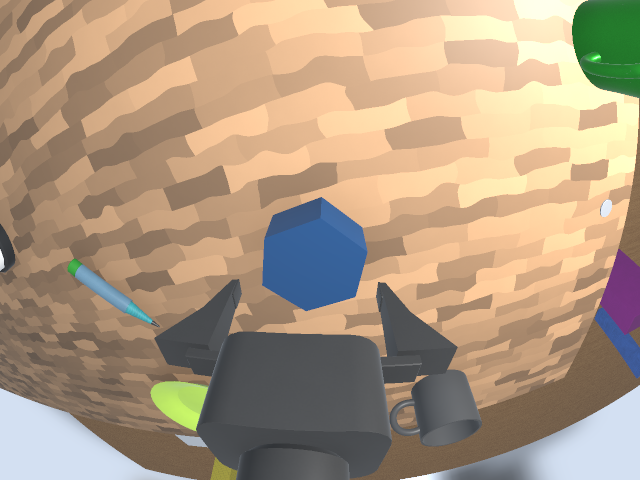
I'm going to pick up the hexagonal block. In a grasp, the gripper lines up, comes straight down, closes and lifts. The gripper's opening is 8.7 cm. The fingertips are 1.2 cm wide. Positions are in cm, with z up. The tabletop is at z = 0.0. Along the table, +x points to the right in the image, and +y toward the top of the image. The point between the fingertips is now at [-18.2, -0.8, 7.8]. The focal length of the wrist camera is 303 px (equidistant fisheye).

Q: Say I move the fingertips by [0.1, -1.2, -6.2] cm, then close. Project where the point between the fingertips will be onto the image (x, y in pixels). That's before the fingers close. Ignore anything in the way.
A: [313, 252]

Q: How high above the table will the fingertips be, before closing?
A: 1.6 cm

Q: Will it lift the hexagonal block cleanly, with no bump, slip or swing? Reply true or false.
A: true

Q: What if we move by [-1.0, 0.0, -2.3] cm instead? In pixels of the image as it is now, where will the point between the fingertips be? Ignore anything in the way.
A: [294, 267]

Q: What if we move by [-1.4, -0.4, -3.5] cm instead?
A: [291, 262]

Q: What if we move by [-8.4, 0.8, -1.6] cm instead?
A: [190, 260]

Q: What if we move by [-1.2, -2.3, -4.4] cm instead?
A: [297, 275]

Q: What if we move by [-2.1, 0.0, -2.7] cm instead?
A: [280, 263]

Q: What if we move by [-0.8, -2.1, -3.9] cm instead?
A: [301, 278]

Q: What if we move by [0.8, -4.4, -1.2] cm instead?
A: [321, 324]
